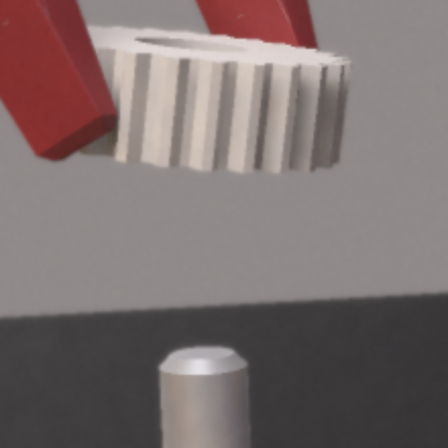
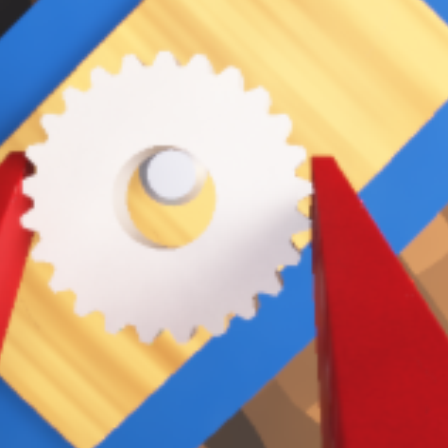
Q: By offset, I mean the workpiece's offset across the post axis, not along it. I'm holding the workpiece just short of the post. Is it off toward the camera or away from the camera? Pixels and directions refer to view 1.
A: It's off toward the camera.

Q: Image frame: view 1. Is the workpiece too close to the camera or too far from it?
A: Too close

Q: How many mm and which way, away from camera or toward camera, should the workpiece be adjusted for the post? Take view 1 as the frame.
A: 2.2 mm away from the camera.

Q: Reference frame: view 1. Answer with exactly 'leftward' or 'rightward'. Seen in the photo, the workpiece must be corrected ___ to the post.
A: rightward

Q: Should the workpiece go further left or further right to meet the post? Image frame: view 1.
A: right

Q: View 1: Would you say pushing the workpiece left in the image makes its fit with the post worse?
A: Yes

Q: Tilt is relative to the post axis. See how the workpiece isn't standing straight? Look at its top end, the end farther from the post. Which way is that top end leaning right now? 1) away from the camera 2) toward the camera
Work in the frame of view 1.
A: 2

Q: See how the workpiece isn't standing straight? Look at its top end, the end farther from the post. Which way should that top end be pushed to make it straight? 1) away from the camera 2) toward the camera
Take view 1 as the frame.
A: 1

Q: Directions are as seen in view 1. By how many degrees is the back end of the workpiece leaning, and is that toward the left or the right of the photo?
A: 8°, toward the right.
